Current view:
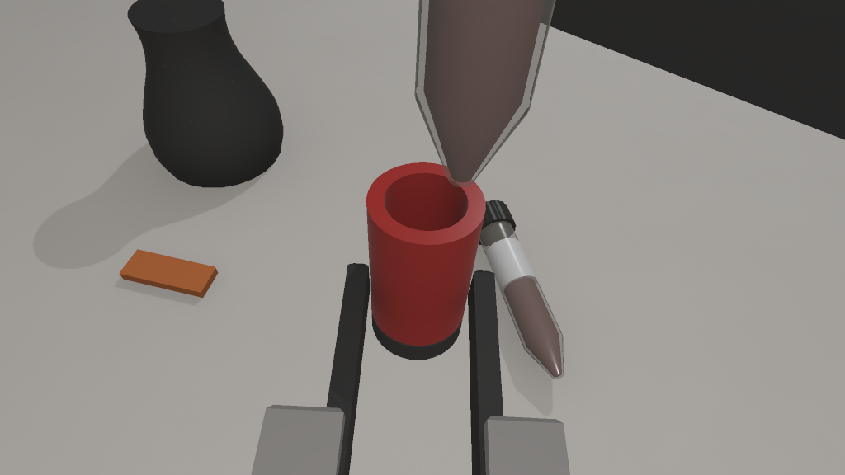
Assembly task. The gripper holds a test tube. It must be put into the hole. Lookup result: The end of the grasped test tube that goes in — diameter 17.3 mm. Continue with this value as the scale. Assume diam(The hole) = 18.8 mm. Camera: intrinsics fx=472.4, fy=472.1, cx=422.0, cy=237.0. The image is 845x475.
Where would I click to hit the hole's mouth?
[426, 200]
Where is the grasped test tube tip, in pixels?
[460, 179]
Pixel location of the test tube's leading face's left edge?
[448, 178]
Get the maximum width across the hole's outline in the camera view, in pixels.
84
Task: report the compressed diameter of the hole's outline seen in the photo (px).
57
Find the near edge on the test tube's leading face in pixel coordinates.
[460, 187]
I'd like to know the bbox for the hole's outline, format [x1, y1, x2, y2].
[384, 173, 468, 230]
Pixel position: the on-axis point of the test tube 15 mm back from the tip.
[472, 100]
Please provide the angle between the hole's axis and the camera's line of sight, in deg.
47
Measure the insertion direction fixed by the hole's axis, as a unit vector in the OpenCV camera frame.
[-0.05, 0.67, 0.74]
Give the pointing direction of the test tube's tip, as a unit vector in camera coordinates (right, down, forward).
[-0.05, 0.71, 0.71]
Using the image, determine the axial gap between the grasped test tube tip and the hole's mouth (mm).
18.8
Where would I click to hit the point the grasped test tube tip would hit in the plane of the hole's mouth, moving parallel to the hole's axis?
[450, 250]
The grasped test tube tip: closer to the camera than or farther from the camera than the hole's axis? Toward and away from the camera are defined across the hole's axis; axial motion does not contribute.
closer
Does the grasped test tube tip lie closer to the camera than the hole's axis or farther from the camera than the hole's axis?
closer
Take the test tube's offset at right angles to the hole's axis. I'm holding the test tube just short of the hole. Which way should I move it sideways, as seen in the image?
Left.
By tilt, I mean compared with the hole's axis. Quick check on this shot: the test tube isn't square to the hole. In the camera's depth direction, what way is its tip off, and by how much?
Toward the camera, 2°
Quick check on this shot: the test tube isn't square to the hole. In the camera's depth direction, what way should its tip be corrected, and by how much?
Away from the camera, 2°
